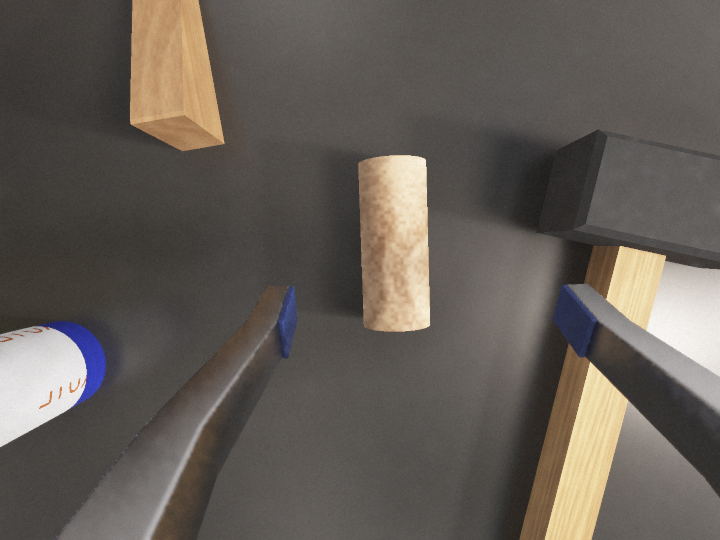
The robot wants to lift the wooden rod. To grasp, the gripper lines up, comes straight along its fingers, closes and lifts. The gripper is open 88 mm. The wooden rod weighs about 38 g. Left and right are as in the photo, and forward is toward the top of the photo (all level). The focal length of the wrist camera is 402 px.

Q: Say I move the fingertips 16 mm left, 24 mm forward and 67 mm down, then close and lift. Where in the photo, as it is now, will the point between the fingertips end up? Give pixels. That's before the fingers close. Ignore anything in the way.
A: (373, 237)

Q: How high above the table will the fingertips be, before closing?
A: 9 mm

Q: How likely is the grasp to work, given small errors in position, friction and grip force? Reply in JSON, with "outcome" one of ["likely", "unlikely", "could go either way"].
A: {"outcome": "likely"}

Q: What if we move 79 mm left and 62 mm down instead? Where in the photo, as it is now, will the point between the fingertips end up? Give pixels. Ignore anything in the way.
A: (247, 285)

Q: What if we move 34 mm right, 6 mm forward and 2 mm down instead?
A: (524, 285)
